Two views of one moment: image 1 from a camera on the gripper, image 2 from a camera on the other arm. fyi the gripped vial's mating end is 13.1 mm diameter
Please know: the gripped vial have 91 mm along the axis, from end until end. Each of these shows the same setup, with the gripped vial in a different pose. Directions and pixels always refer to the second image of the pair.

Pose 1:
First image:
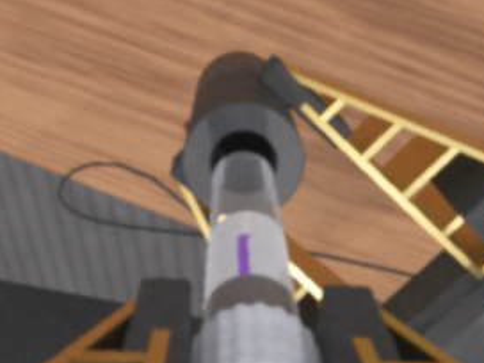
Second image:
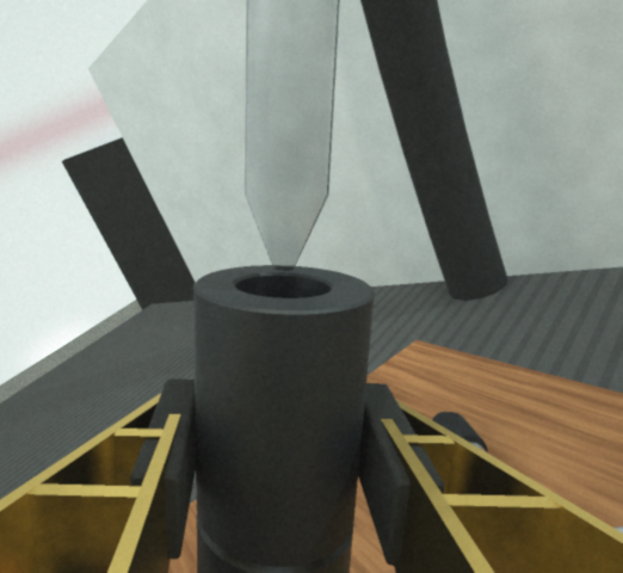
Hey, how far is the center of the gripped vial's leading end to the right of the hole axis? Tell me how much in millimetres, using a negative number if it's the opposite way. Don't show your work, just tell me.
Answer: 0
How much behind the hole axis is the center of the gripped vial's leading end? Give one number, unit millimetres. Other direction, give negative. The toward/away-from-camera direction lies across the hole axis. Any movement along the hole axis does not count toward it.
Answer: 1
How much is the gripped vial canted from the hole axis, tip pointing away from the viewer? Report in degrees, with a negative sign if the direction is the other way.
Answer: 0
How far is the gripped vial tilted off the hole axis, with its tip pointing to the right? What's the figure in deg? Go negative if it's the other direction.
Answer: 0
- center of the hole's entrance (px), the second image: [282, 283]

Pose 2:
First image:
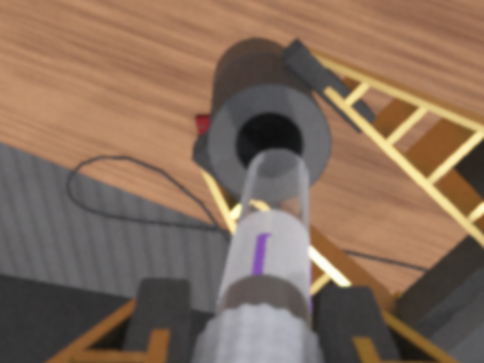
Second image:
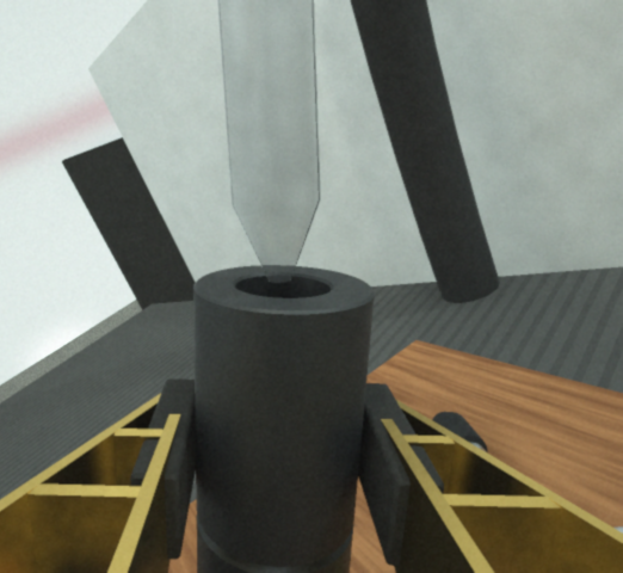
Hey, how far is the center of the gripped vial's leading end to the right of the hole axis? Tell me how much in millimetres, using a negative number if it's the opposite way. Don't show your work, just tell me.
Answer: 0
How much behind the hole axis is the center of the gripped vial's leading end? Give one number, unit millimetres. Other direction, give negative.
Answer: -4
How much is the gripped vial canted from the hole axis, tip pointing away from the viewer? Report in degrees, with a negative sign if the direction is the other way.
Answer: -3
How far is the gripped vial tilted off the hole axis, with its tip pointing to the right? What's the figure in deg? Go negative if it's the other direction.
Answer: 5
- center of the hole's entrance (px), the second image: [282, 283]

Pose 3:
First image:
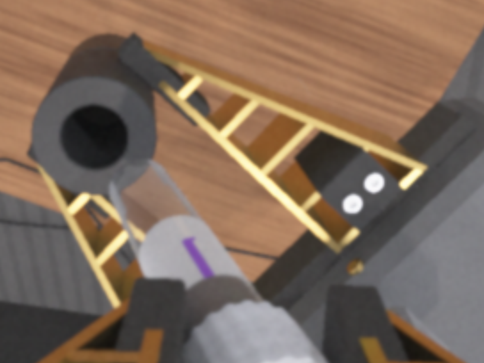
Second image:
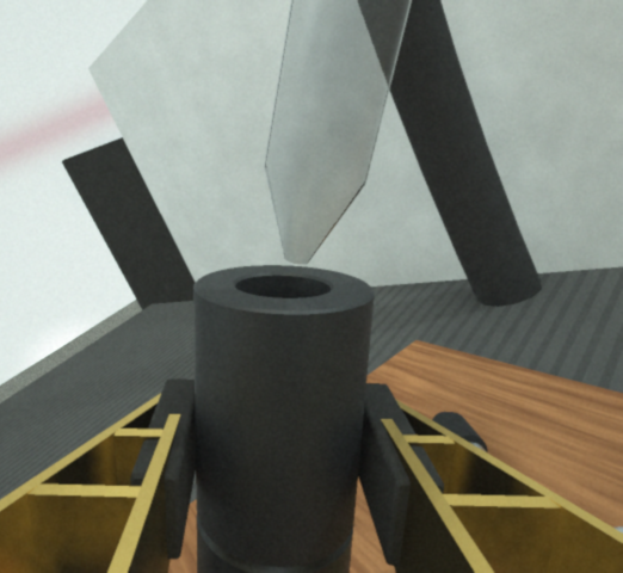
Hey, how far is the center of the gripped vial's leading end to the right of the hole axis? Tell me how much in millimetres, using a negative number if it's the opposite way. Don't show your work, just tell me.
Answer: 2
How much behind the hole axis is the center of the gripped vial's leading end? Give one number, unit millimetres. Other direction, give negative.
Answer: -10
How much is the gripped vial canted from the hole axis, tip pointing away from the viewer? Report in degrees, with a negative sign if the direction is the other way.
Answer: 7
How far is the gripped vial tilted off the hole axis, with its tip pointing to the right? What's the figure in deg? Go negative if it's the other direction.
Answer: -9
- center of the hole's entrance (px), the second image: [282, 283]

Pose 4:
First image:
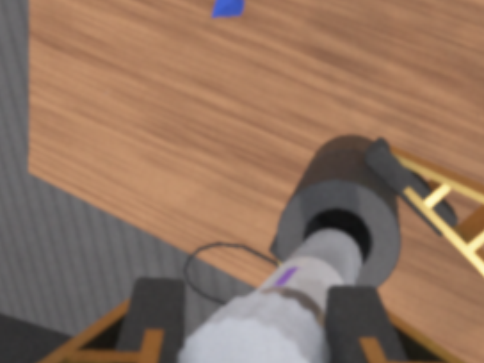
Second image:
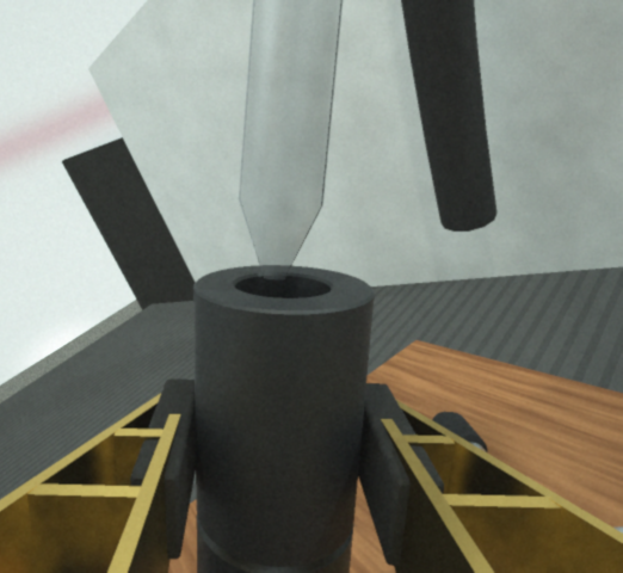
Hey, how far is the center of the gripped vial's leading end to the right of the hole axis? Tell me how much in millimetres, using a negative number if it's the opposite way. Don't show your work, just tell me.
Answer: -1
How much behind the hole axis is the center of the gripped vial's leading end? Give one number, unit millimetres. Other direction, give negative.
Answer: -1
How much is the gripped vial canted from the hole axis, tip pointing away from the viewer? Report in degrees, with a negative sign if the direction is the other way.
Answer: -8
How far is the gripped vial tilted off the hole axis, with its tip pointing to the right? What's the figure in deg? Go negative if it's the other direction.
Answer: -3
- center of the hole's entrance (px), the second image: [282, 283]
